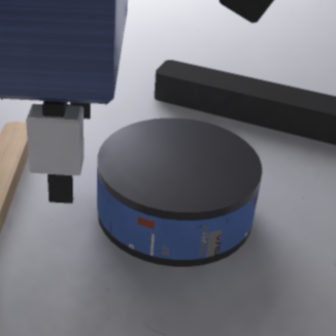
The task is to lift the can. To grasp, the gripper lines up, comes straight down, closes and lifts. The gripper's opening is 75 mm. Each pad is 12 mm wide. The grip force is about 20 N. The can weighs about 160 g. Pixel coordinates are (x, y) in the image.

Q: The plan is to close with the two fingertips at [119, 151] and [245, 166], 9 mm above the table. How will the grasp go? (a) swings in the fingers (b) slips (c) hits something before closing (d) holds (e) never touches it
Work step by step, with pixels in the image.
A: Way in: clear.
The fingers overlap it by 26 mm from their tips.
They meet a corner or a slope.
That's too steep for friction to hold.
Answer: b
